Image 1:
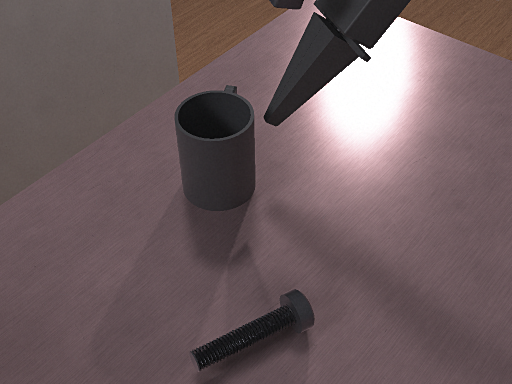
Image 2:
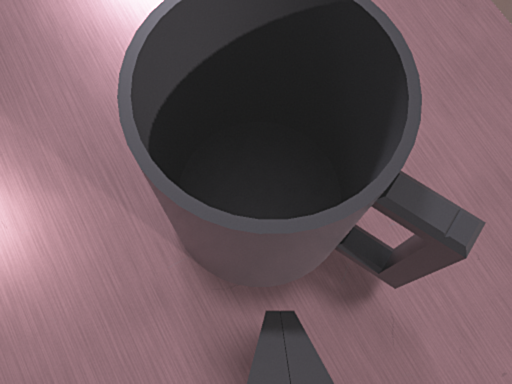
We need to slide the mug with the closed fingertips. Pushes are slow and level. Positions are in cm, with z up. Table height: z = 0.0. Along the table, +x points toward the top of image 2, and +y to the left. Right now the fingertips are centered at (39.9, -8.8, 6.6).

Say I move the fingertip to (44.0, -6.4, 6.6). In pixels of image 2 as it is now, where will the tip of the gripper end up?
(202, 195)

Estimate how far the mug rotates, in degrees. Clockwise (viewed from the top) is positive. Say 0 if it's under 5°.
26
